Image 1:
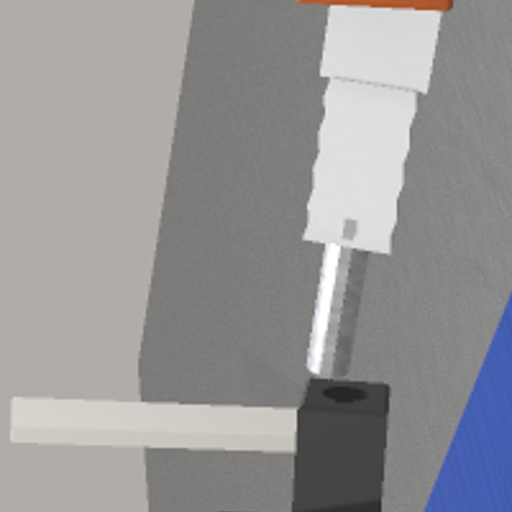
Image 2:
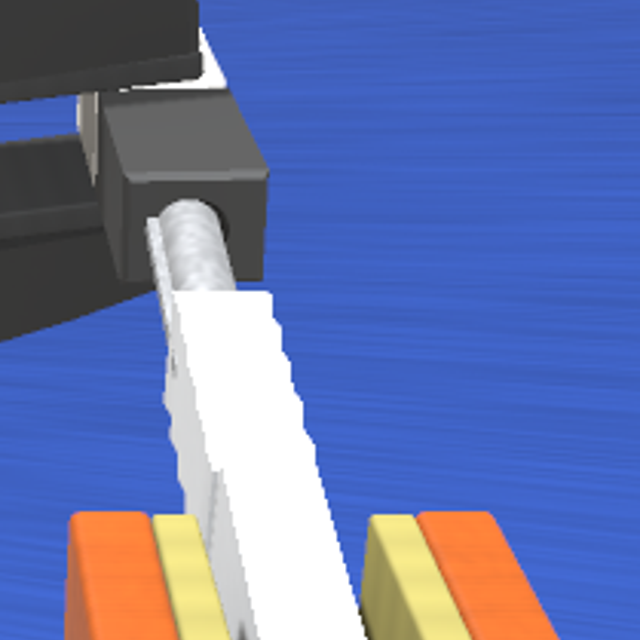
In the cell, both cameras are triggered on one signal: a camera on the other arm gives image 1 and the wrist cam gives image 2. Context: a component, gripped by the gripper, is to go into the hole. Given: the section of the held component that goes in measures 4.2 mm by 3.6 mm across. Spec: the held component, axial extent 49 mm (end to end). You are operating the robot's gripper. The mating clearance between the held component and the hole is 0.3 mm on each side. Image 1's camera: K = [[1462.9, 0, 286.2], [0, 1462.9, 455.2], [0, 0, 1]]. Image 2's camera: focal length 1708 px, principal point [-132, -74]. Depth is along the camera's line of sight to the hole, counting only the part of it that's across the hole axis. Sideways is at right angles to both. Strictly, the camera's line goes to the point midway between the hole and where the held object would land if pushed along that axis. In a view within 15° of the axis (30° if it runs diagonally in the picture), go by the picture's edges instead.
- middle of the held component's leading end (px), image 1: [327, 370]
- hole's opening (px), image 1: [345, 393]
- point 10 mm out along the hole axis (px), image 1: [353, 278]
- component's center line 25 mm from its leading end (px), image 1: [376, 68]
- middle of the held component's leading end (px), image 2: [187, 224]
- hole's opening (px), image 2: [194, 230]
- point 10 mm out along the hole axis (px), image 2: [228, 321]
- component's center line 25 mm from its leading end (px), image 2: [261, 543]
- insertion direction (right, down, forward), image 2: [0.00, -0.32, 0.95]
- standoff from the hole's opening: 2.2 mm
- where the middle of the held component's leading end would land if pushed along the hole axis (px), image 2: [180, 206]
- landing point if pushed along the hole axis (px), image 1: [325, 395]
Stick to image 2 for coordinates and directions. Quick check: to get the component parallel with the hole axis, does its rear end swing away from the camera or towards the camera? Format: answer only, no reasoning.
towards
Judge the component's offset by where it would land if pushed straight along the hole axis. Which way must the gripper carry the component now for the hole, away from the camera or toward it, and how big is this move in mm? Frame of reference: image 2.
Away from the camera, 1.9 mm.
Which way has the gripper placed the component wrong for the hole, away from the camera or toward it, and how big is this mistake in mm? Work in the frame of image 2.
Toward the camera, 1.9 mm.
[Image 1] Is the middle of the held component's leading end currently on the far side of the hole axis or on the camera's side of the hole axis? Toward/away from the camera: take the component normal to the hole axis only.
camera's side
